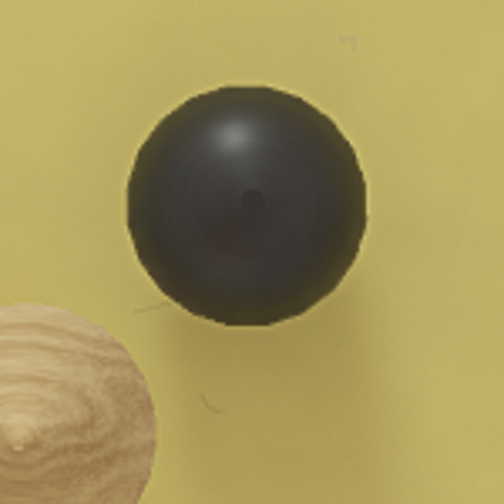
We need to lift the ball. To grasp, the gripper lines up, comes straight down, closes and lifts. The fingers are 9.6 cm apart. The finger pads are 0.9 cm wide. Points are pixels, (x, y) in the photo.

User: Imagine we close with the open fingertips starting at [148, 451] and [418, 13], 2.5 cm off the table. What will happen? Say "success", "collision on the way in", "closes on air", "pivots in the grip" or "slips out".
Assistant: success
